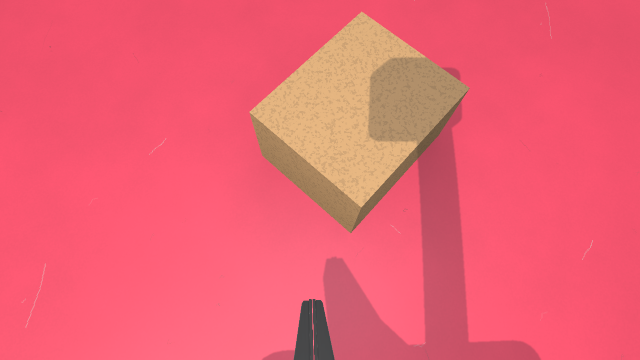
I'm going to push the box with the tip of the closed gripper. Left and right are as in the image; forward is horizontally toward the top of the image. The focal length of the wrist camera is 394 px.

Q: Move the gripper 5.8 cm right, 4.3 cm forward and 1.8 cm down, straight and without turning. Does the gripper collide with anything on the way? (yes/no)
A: no

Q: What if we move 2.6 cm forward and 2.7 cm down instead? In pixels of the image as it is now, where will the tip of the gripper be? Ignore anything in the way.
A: (312, 240)

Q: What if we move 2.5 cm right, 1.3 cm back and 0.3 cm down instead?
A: (393, 352)

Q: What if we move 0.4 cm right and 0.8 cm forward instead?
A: (325, 279)
